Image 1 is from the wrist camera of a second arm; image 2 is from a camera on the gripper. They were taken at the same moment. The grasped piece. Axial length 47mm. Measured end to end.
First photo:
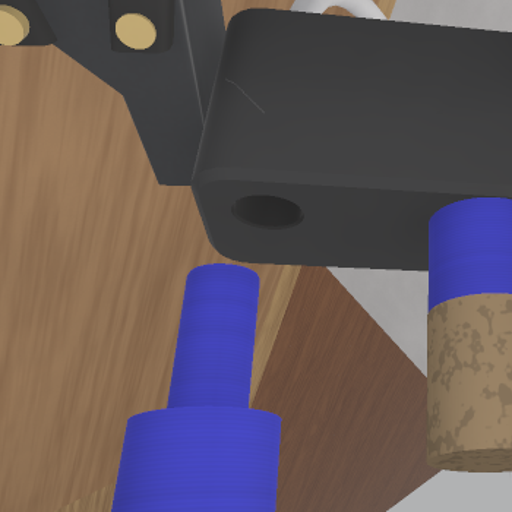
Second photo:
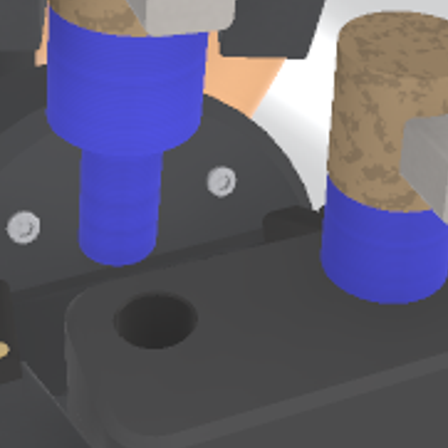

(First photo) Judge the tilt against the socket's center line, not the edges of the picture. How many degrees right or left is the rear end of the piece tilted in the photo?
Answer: 3° right.

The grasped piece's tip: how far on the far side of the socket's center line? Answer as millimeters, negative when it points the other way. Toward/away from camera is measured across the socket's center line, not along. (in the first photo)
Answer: -1.6

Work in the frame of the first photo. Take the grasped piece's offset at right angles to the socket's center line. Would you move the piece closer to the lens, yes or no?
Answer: No

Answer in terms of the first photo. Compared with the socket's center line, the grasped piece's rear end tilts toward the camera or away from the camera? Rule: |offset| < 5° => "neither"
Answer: neither
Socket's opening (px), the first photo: (267, 213)
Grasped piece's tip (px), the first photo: (224, 276)
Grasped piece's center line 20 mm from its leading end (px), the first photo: (202, 455)
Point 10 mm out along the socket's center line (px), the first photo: (257, 283)
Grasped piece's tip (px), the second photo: (117, 241)
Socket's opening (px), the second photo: (155, 319)
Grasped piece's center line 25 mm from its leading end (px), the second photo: (128, 40)
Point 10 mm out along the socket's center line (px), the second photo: (155, 247)
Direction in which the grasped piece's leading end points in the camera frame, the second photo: [-0.11, 0.89, 0.45]
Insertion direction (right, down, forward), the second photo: [-0.05, 0.89, 0.45]
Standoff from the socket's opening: 10.2 mm
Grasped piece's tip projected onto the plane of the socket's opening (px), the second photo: (118, 314)
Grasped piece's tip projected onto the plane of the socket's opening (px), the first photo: (237, 203)

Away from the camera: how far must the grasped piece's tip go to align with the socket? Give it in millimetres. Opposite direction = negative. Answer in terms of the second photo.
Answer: -1.1

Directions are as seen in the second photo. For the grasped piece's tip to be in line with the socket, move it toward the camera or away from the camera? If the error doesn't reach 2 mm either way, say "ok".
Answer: ok
